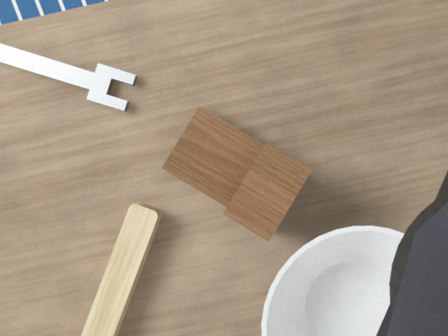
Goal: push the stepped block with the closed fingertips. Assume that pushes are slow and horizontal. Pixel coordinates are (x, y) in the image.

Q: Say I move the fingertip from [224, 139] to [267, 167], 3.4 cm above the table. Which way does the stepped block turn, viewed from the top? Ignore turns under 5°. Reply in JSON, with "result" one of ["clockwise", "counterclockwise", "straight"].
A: {"result": "clockwise"}
